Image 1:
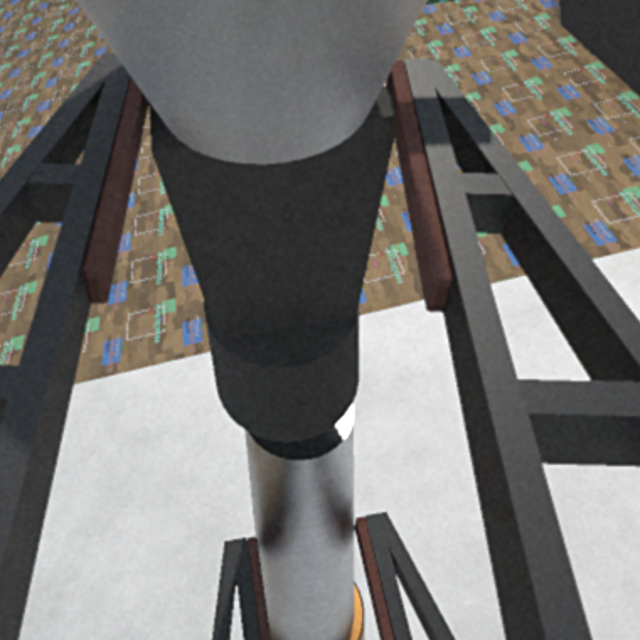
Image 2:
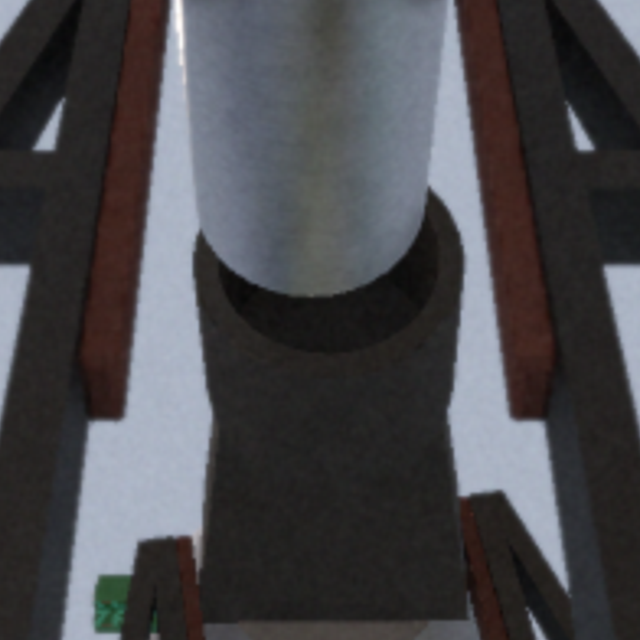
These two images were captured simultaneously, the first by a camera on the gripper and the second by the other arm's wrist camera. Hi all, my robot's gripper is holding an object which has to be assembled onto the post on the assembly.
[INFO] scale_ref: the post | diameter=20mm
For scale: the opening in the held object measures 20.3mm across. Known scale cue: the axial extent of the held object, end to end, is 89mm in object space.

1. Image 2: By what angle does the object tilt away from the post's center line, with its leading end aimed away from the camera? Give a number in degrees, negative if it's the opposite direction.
5
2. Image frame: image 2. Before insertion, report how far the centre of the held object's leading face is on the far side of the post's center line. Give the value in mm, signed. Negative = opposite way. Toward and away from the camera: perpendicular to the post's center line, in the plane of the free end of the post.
0
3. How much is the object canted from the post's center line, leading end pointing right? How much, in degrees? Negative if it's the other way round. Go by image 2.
-1
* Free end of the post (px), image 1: (298, 408)
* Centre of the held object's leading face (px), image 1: (286, 373)
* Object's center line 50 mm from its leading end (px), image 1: (270, 151)
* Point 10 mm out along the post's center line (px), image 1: (296, 370)
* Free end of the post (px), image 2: (310, 191)
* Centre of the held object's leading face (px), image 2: (328, 254)
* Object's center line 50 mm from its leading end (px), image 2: (331, 511)
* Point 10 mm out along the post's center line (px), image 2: (309, 250)
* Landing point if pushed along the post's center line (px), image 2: (330, 194)
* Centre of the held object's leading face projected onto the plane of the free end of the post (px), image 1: (289, 412)
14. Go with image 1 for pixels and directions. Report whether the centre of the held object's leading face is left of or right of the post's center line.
Left
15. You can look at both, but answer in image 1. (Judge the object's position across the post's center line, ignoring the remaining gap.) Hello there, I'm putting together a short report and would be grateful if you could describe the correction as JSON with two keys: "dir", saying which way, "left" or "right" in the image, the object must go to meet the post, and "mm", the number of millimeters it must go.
{"dir": "right", "mm": 2}
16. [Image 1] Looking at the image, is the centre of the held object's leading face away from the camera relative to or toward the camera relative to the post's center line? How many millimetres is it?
Toward, 1 mm
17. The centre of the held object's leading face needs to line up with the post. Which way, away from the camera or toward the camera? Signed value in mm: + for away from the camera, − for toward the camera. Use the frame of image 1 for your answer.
1
